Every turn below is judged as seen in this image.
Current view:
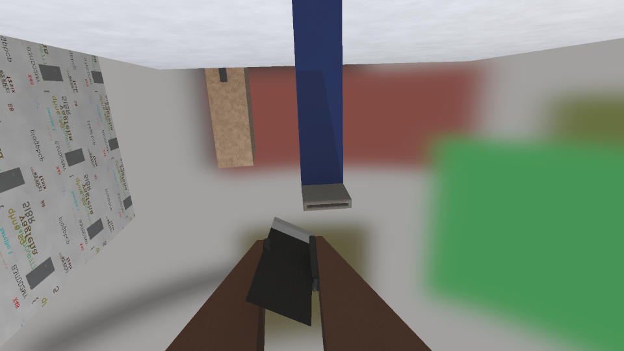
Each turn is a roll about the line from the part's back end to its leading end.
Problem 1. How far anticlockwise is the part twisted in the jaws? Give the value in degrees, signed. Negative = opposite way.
-27
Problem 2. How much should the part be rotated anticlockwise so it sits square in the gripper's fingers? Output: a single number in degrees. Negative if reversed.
+27
